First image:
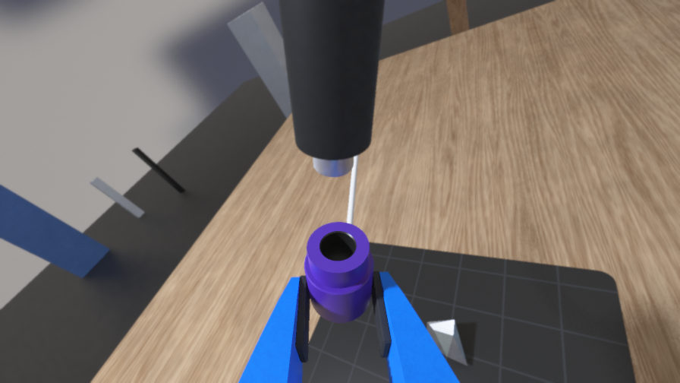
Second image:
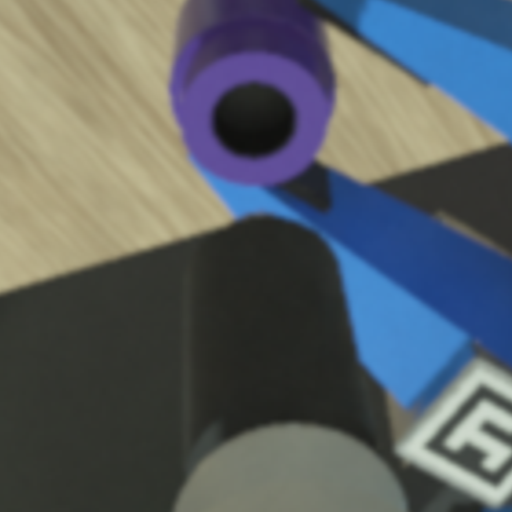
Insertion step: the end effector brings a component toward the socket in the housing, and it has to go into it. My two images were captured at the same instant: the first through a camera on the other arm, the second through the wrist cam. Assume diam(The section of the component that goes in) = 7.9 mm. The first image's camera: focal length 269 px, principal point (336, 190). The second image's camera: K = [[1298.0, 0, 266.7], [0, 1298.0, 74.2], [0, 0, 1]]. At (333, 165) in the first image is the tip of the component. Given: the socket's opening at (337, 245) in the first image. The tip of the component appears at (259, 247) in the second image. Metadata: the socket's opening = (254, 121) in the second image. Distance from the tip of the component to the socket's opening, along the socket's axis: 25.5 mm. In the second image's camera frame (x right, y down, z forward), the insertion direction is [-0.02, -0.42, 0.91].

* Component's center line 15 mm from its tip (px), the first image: (332, 89)
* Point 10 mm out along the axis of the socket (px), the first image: (336, 218)
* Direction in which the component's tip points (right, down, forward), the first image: [0.00, 0.74, 0.67]
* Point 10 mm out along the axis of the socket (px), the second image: (255, 165)
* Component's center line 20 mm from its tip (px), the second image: (274, 382)
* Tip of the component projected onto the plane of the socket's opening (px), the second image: (255, 121)
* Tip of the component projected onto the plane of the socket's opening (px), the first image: (338, 245)

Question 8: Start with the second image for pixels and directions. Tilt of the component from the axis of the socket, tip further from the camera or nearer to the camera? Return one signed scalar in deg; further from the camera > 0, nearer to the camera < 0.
1

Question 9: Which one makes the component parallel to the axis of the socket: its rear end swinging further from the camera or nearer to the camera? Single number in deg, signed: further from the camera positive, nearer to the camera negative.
1

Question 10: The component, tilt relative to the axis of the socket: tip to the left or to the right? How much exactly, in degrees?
2° left

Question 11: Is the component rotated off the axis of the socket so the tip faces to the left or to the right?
Left

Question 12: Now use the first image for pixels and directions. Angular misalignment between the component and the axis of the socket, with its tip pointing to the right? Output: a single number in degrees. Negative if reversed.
-2

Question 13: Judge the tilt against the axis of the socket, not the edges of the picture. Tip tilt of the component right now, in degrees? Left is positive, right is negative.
+2°
